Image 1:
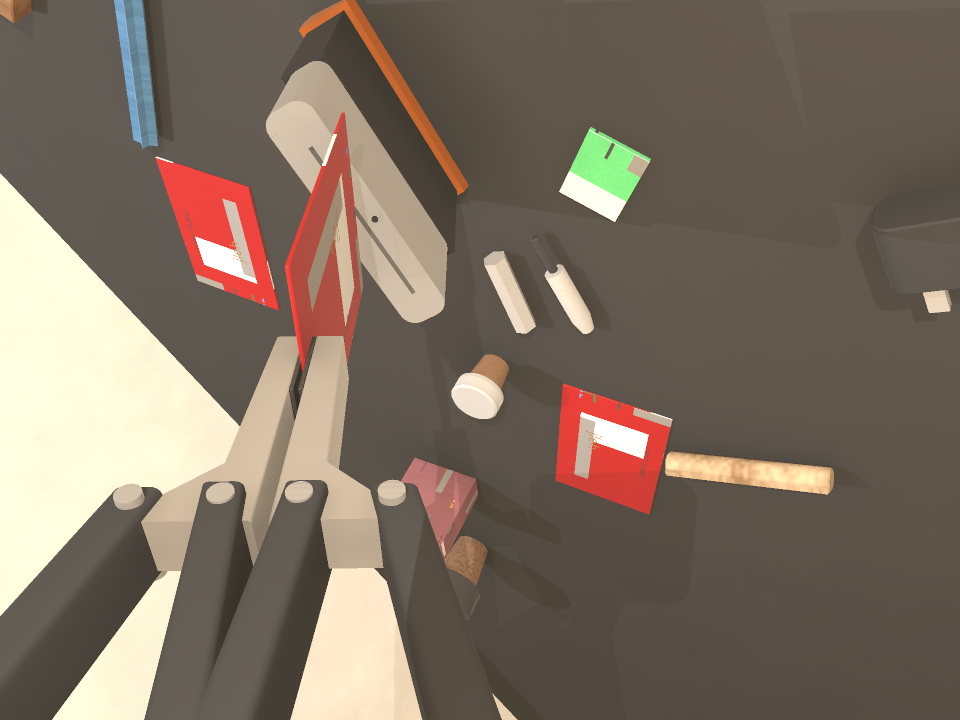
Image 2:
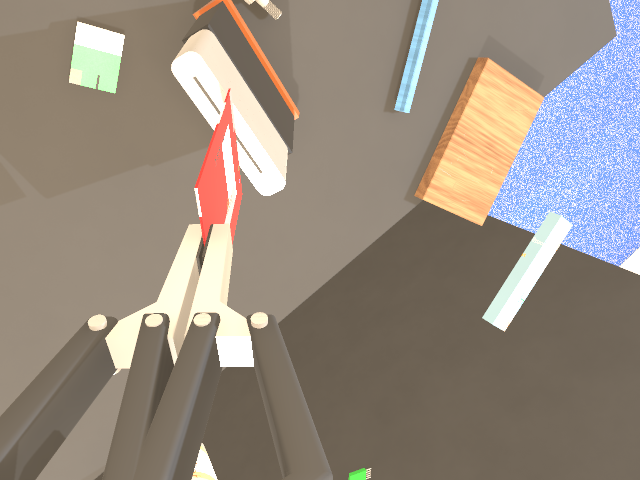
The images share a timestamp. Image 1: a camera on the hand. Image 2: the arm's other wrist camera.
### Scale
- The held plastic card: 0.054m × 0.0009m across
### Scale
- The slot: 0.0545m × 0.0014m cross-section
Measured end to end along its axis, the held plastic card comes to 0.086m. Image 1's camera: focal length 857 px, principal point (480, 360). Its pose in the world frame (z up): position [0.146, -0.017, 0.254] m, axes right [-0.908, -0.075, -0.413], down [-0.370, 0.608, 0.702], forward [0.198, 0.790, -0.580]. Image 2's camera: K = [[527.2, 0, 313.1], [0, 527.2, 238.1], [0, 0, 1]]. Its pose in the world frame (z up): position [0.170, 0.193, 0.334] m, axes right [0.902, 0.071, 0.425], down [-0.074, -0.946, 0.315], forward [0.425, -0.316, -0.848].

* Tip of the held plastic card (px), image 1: (353, 204)
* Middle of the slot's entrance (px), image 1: (364, 224)
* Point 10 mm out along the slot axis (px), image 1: (361, 240)
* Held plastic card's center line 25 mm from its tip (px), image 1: (342, 244)
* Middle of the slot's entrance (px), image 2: (229, 127)
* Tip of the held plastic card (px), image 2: (236, 144)
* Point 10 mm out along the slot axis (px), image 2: (227, 136)
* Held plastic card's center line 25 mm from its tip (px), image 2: (229, 170)
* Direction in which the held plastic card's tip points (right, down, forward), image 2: [-0.01, -0.59, 0.81]
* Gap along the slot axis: 2.3 mm
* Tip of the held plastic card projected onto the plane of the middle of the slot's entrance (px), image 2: (236, 142)
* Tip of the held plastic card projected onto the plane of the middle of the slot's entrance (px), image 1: (354, 201)
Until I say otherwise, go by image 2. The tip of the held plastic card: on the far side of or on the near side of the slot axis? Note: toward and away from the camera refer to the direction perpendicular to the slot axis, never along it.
Far side
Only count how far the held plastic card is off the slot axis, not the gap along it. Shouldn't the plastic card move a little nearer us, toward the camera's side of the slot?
Yes
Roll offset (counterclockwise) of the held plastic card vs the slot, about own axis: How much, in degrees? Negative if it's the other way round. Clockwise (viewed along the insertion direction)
-29
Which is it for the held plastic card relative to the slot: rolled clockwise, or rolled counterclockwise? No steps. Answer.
Clockwise
